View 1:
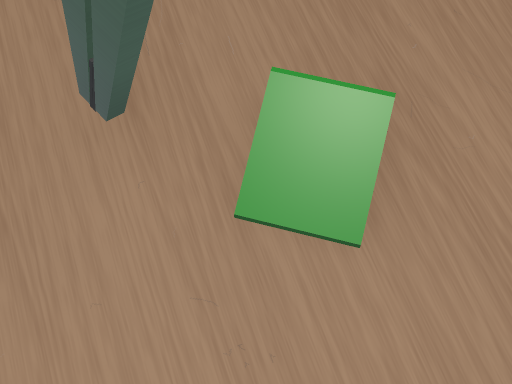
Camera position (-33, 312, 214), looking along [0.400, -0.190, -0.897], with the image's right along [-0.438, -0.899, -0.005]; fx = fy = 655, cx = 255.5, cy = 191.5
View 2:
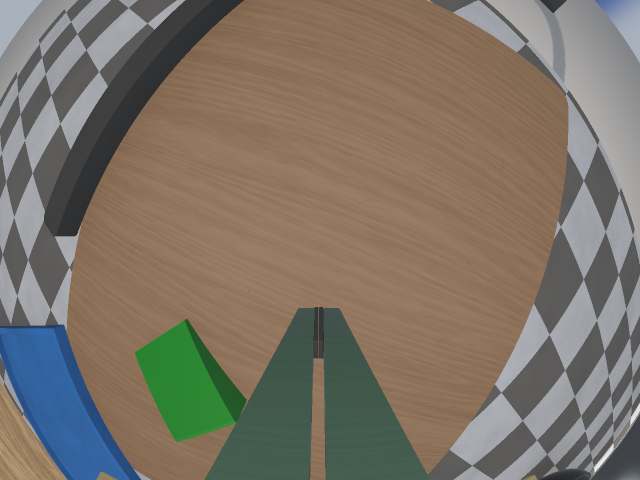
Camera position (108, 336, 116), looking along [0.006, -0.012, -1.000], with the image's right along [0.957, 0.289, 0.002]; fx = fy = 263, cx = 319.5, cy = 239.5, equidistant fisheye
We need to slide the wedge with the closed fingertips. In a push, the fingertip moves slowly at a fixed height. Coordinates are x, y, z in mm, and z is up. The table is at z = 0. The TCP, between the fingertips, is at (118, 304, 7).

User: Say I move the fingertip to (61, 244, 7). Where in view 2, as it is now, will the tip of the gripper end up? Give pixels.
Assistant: (181, 380)

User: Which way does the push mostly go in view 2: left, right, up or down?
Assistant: left

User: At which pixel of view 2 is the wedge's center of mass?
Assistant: (189, 392)

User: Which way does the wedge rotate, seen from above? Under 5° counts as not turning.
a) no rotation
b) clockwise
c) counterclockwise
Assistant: c
